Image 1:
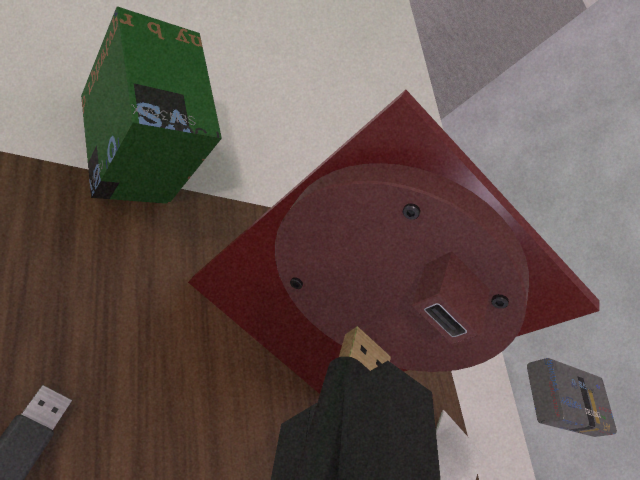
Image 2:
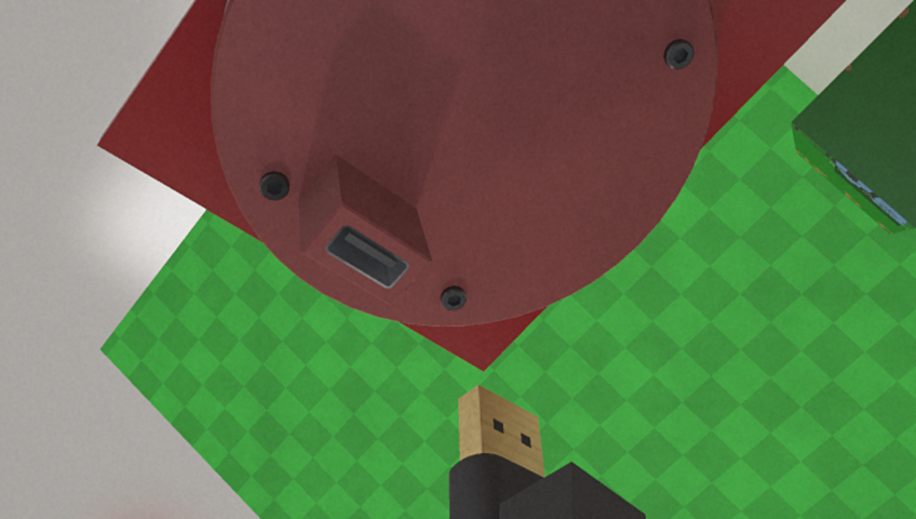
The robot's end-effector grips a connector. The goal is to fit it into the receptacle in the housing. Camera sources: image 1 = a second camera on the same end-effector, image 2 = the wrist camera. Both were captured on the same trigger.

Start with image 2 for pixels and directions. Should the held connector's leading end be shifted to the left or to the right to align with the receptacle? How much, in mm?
13 mm left
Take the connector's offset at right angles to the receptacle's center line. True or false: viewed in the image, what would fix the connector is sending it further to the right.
False
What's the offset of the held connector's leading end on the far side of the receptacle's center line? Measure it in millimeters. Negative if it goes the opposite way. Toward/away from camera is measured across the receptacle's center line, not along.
15
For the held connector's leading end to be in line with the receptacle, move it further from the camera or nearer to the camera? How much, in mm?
15 mm nearer
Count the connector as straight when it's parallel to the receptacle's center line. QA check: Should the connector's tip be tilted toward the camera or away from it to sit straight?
The tip should be tilted 10° away from the camera.
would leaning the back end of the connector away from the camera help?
no
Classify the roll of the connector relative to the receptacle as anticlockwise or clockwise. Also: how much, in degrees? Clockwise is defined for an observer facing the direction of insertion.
1 degree anticlockwise
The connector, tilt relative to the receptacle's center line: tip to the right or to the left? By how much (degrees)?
11 degrees right
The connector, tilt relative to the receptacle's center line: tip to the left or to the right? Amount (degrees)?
11 degrees right
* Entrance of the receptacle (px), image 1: [445, 320]
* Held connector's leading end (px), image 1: [368, 345]
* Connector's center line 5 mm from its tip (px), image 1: [365, 359]
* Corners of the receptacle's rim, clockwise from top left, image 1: [424, 309], [437, 303], [466, 331], [452, 336]
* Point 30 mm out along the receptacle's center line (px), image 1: [421, 409]
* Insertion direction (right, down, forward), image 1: [0.38, -0.62, 0.69]
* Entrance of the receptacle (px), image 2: [367, 257]
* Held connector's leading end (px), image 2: [498, 407]
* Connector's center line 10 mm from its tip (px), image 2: [503, 467]
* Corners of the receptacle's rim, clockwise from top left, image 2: [345, 226], [408, 265], [388, 287], [326, 249]
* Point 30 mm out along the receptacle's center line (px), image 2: [388, 375]
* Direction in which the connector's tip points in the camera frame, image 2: [-0.03, -0.68, 0.73]
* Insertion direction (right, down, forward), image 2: [-0.18, -0.51, 0.84]
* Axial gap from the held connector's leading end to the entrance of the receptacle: 25 mm
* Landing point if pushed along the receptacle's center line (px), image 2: [465, 309]
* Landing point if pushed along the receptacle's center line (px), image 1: [395, 277]
